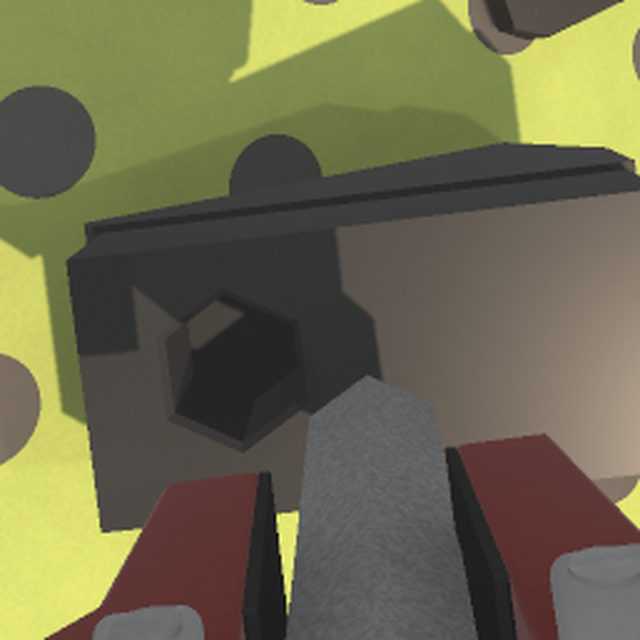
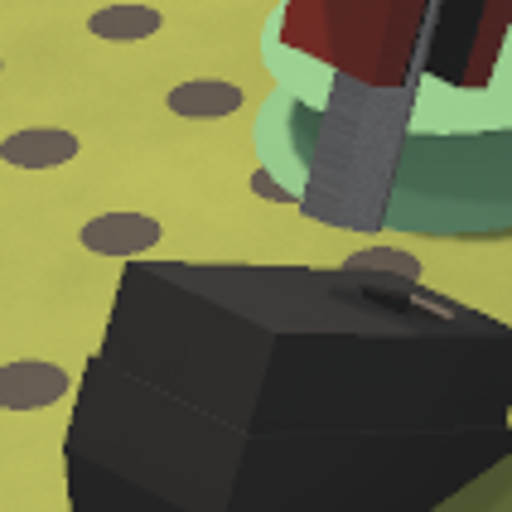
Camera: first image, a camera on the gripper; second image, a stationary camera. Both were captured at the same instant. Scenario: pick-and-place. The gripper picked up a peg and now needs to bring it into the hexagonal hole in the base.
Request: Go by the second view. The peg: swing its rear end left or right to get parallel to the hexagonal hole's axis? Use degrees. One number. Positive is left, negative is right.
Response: -2
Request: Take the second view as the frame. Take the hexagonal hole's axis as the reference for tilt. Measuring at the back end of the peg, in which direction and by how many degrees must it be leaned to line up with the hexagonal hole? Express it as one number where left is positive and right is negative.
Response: -2°
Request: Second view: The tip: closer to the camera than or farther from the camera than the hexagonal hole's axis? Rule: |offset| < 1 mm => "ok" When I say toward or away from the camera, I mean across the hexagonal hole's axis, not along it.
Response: Closer
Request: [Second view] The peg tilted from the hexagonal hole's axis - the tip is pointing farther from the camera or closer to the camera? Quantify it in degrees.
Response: Closer, 1°
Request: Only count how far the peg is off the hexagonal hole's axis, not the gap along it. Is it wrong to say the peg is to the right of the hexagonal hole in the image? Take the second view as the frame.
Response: Yes
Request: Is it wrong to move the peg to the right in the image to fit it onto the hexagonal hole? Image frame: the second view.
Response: No
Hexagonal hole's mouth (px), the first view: (232, 370)
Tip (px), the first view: (375, 445)
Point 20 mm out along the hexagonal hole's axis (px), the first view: (211, 425)
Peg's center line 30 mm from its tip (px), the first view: (382, 586)
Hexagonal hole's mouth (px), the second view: (404, 303)
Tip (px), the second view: (340, 221)
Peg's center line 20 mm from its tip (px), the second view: (366, 119)
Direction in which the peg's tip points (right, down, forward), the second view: [-0.27, 0.93, 0.24]
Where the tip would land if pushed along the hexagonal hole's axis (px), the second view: (319, 289)
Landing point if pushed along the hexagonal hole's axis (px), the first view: (374, 405)
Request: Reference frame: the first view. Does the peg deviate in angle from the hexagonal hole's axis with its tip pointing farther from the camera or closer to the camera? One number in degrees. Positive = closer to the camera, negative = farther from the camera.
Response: +2
